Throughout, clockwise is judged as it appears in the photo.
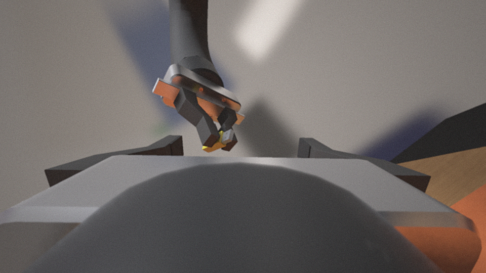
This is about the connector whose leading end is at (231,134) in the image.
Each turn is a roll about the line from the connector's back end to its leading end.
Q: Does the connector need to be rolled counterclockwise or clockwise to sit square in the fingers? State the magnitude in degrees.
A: 17 deg counterclockwise
